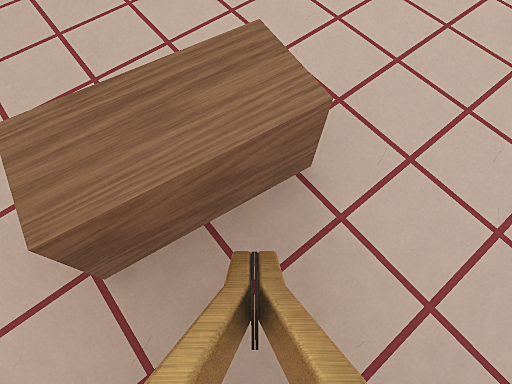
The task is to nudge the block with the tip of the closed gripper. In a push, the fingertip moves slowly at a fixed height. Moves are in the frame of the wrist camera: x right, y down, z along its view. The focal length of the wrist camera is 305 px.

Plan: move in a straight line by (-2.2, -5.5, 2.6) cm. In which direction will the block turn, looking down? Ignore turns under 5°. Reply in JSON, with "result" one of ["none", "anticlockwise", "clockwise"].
{"result": "anticlockwise"}

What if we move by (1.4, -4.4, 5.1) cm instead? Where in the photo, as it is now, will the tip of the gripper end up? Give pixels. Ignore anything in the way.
(279, 170)
